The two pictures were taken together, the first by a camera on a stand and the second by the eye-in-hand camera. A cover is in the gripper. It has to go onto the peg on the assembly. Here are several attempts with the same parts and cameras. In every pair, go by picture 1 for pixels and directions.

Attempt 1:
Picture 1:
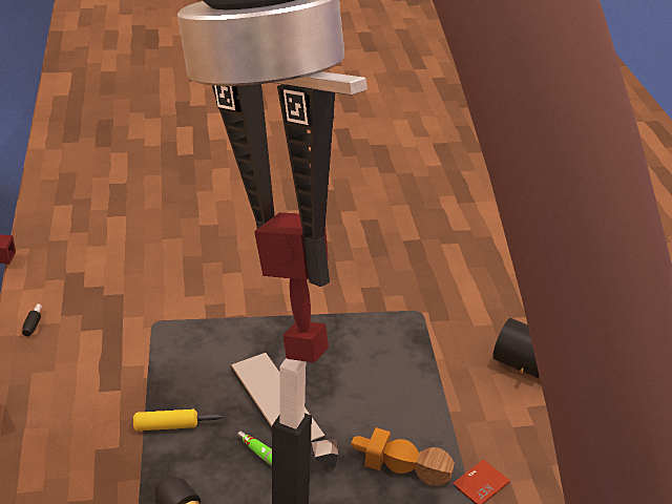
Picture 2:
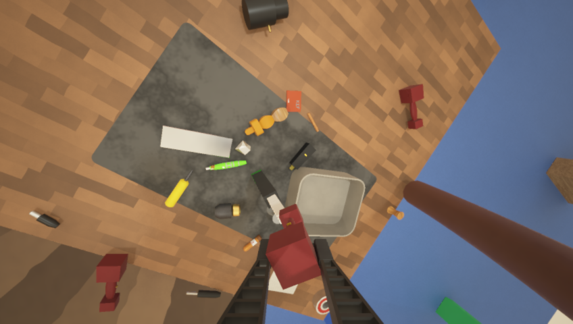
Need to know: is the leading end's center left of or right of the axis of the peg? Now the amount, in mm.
Right, 7.9 mm
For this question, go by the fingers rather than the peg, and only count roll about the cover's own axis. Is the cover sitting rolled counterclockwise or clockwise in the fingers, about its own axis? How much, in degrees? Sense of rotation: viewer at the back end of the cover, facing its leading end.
Counterclockwise, 23°
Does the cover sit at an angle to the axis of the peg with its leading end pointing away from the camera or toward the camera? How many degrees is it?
Toward, 16°
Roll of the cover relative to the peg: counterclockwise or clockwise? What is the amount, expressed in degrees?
0°
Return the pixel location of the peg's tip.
x=293, y=363

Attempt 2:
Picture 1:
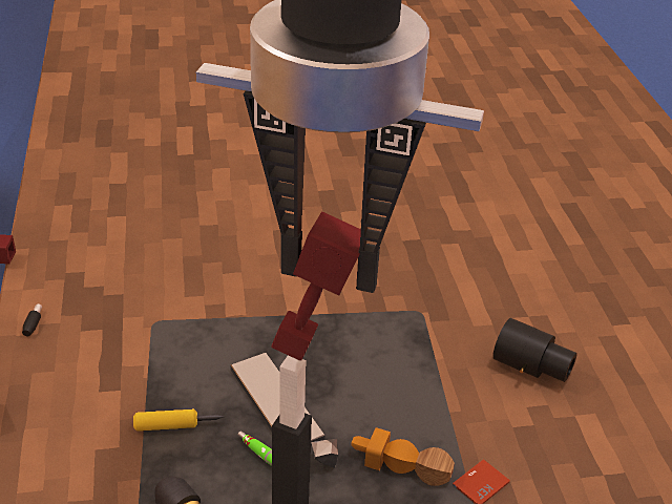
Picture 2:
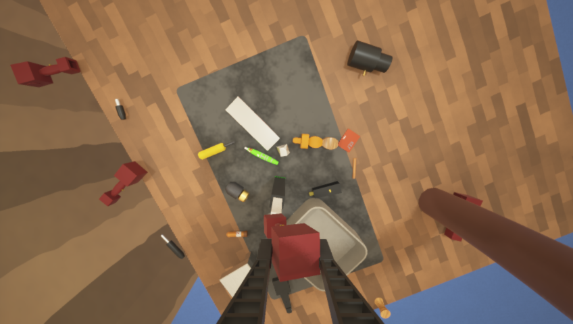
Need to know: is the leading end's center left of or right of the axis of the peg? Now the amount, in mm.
Left, 1.5 mm
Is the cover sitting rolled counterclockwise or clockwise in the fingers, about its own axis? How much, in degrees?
Counterclockwise, 1°
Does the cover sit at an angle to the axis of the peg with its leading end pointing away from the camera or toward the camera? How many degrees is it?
Toward, 4°
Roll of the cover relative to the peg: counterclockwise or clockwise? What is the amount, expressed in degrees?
Counterclockwise, 9°
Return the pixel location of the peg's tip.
x=293, y=363
